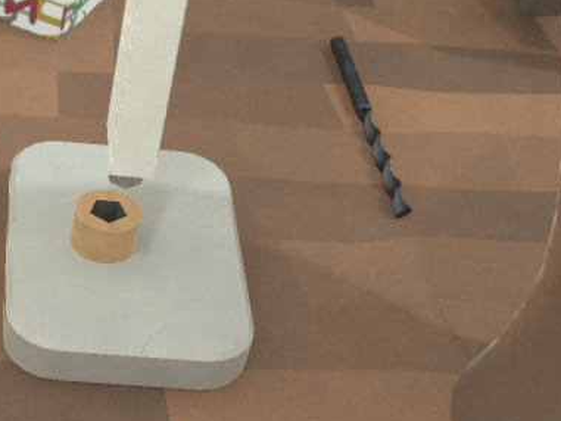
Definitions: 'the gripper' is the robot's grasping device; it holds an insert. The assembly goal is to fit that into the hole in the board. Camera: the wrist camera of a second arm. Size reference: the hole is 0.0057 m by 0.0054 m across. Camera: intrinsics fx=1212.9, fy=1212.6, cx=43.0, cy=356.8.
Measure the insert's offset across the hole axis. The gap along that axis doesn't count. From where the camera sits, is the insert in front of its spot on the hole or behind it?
in front

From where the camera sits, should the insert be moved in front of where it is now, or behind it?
behind

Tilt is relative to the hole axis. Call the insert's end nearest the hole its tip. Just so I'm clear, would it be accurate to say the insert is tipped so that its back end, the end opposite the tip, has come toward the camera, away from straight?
No

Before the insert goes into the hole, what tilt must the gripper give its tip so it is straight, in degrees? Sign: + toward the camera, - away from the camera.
-3°

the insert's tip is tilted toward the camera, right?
yes

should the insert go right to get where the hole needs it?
no

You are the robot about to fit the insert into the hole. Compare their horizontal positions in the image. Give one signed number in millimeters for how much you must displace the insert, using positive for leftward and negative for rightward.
+2 mm

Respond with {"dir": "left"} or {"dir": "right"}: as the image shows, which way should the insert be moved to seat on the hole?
{"dir": "left"}
